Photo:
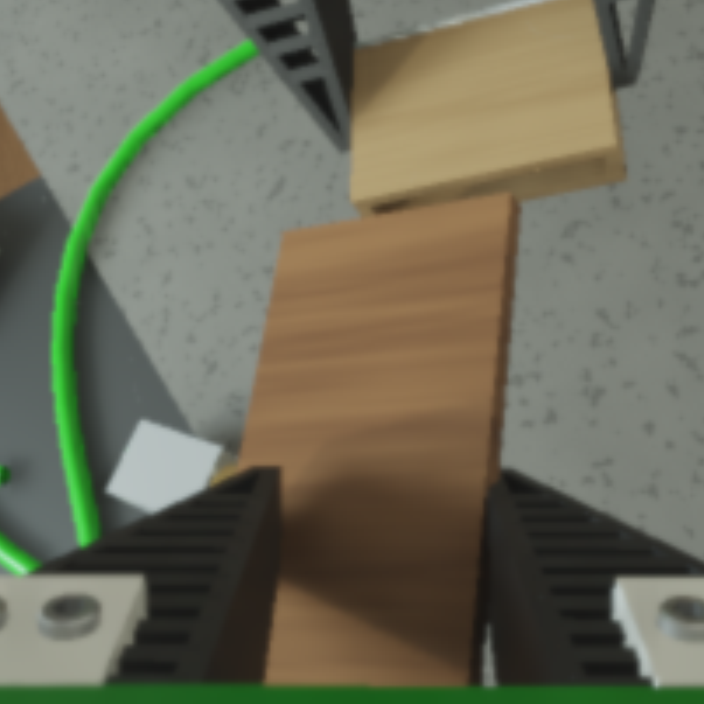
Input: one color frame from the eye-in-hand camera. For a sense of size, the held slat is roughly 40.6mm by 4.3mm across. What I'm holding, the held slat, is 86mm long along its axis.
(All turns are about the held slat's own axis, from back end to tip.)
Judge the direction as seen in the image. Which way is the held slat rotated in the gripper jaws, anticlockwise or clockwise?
anticlockwise
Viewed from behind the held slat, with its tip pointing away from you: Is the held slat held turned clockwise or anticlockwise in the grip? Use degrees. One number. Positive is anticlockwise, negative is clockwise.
+29
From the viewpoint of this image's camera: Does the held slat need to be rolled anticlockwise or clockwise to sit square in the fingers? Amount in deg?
29 deg clockwise
